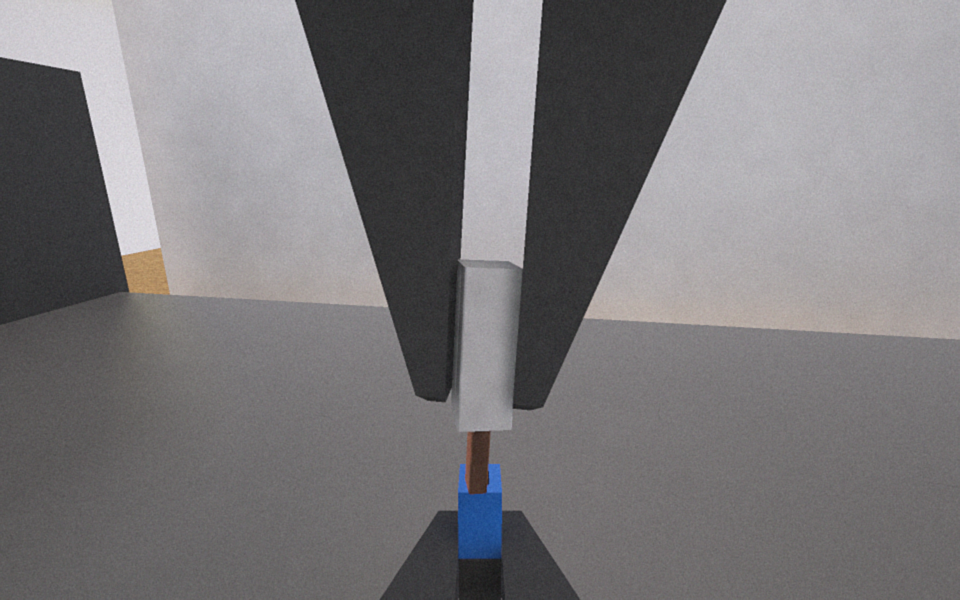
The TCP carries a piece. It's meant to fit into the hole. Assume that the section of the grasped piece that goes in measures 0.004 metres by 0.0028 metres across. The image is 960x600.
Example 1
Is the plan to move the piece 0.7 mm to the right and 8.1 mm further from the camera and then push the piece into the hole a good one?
Not yet. Swing the piece's back end 3 degrees to the left, pivoting on its tip. Turn it 10 degrees clockwise, as seen from its back end. Then make that move, and slide it straight in.
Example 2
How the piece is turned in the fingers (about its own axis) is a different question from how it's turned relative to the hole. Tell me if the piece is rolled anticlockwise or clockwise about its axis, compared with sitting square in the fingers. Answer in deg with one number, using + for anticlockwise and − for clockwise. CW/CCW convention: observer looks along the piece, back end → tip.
16
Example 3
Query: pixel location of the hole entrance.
(479, 477)
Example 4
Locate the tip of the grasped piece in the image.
(475, 486)
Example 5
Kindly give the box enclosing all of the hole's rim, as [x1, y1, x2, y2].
[470, 470, 489, 485]
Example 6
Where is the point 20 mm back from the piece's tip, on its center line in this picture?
(483, 361)
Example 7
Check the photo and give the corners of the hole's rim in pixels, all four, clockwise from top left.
(471, 470), (488, 470), (489, 485), (470, 485)
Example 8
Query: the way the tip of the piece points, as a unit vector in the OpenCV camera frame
[-0.05, 0.98, 0.20]
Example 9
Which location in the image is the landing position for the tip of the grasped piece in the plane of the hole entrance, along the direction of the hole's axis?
(475, 508)
